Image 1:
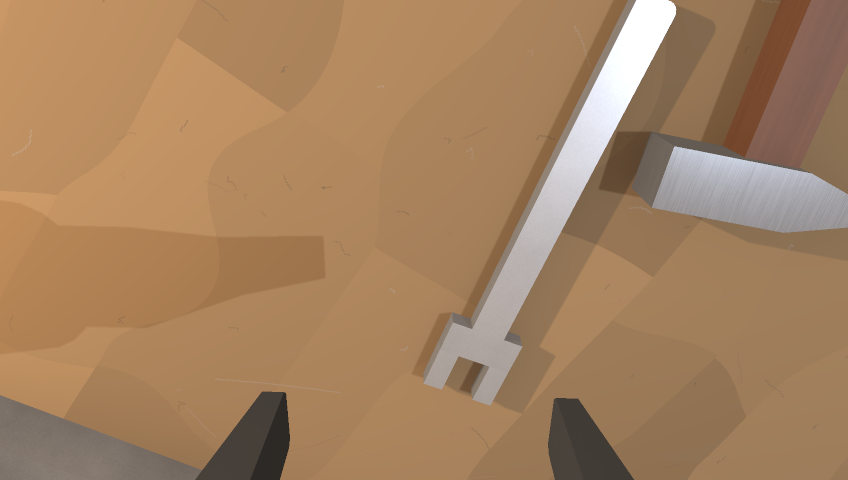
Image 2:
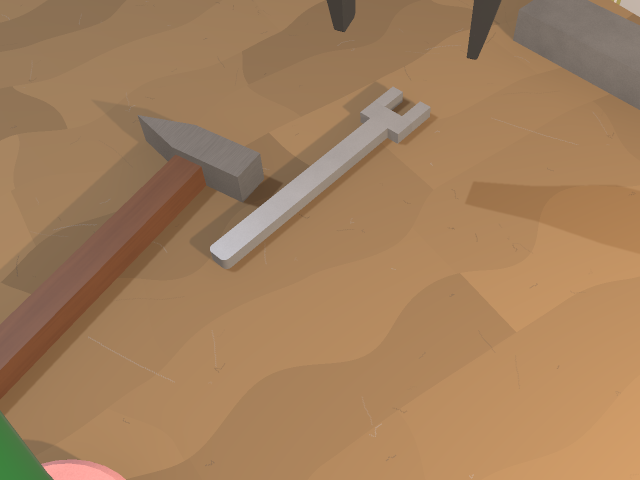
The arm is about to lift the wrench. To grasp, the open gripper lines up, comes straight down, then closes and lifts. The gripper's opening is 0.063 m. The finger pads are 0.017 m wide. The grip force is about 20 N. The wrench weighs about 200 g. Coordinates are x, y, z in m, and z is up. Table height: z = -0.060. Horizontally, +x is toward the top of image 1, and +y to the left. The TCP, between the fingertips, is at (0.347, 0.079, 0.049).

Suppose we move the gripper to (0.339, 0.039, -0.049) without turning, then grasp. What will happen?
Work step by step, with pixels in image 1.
Open fingertips: (444, 268) and (601, 272)
Their height above the table: 0.011 m
Way in: clear.
Between the pads: nothing. They close 0.002 m short of it.
Answer: The fingers miss it, and close on air.
